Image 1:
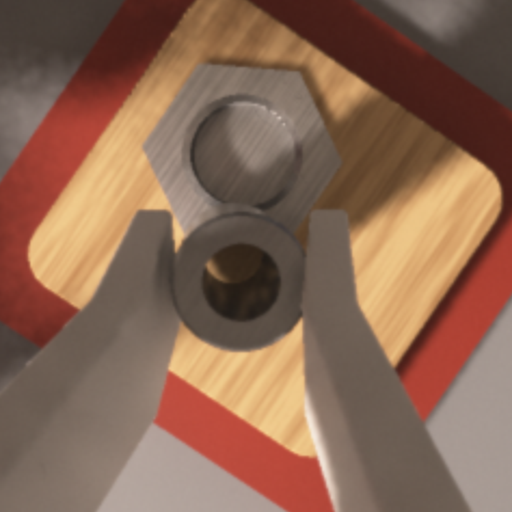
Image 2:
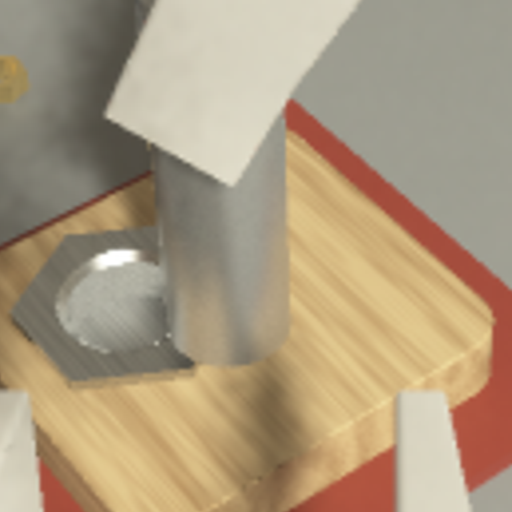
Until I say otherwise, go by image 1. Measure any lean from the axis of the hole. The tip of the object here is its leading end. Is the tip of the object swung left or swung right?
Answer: It's swung left.
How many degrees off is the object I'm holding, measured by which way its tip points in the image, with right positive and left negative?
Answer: -5°
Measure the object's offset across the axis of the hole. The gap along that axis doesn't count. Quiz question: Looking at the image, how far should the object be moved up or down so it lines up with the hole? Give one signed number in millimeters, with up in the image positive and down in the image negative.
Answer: +20.0 mm
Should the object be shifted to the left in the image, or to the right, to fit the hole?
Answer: It should be shifted to the right.
